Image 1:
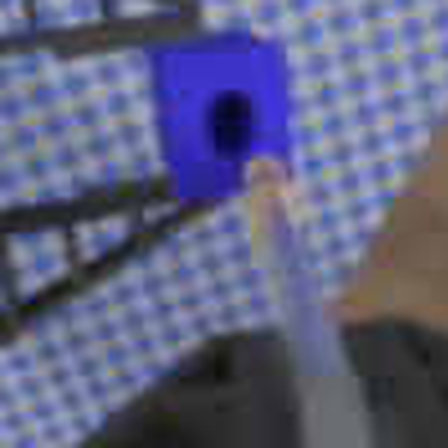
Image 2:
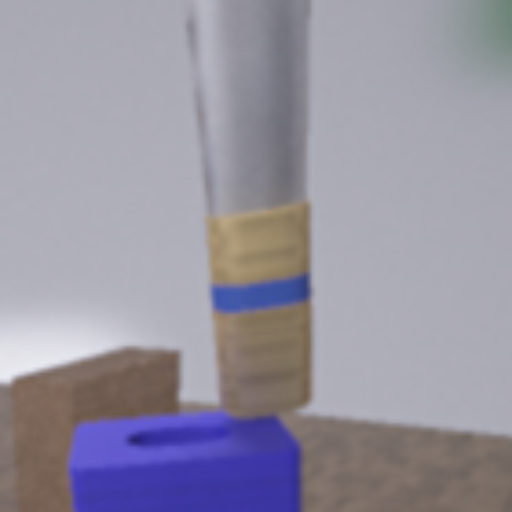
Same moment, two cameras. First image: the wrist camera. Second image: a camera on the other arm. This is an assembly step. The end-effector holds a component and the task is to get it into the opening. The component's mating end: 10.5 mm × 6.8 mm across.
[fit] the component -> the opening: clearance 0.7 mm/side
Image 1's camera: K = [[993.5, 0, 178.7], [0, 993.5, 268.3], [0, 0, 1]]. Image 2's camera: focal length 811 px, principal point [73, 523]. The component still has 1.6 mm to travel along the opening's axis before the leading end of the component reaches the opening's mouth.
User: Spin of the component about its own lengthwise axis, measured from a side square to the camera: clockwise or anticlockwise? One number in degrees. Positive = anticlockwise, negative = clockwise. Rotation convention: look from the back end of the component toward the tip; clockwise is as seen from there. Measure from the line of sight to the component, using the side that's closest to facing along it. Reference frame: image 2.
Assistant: 9
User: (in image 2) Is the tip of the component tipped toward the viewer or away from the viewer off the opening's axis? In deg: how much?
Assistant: 9° away
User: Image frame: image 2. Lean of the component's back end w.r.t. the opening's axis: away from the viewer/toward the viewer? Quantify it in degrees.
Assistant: 9° toward
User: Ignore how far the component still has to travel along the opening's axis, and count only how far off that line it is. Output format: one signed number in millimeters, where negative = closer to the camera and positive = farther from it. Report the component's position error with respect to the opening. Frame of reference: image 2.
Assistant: 5.6
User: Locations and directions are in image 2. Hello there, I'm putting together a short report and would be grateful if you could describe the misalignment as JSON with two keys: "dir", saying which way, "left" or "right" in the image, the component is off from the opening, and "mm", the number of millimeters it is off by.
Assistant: {"dir": "right", "mm": 9.9}
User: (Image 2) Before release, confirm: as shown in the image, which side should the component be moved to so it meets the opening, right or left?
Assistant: Left
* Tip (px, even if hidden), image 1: [265, 185]
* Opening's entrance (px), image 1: [231, 125]
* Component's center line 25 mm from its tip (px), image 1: [276, 227]
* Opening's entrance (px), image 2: [178, 435]
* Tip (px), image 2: [265, 404]
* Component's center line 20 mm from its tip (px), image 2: [257, 221]
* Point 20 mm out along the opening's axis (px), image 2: [166, 245]
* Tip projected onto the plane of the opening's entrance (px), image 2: [266, 418]
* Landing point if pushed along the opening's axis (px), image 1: [262, 183]
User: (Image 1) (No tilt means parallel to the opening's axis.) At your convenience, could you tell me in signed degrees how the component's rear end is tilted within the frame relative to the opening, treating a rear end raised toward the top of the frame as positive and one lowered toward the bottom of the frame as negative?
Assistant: +2°
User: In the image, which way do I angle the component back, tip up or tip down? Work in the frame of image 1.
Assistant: Tip up
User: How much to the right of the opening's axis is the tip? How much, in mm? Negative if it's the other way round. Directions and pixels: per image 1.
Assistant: 5.5
